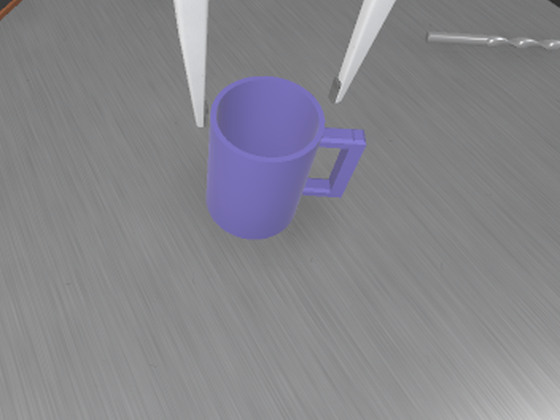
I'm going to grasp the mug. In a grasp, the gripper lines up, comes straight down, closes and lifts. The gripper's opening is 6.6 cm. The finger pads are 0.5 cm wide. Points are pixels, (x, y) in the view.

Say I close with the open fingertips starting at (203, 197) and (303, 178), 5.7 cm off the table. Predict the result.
A finger hits the mug on the way in.
